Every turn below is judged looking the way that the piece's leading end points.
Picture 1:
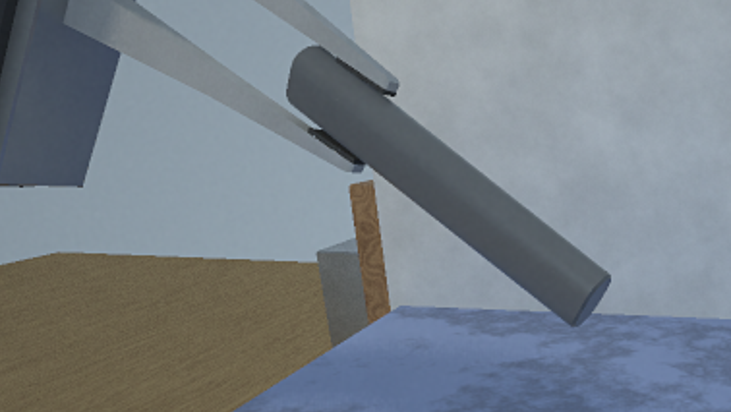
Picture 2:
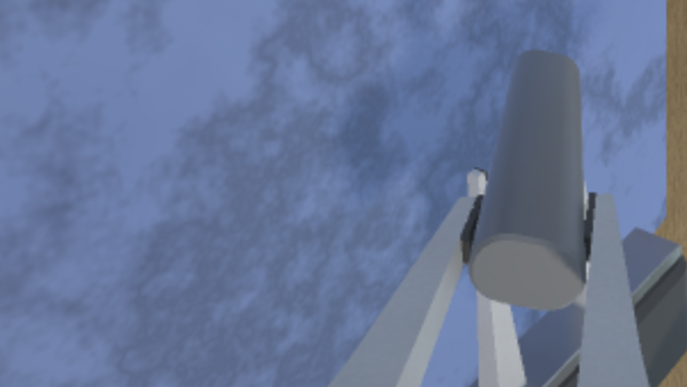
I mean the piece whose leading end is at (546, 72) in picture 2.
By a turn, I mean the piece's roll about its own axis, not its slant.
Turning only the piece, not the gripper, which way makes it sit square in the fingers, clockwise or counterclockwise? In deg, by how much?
16 deg counterclockwise
